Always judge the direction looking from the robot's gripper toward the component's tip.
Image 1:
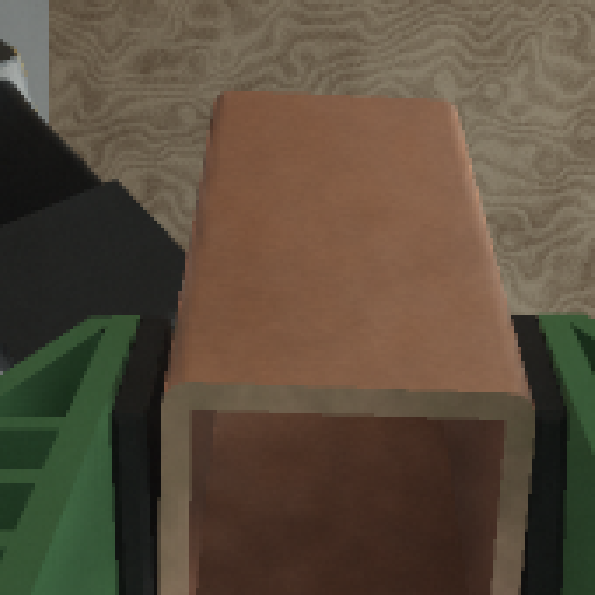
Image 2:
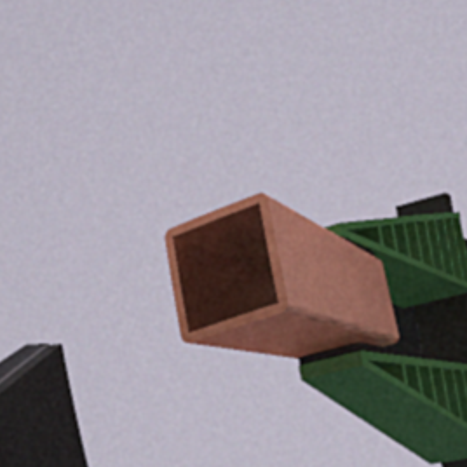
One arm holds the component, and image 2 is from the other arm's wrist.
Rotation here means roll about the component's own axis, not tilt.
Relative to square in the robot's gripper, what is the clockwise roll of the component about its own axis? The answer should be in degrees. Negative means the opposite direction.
3
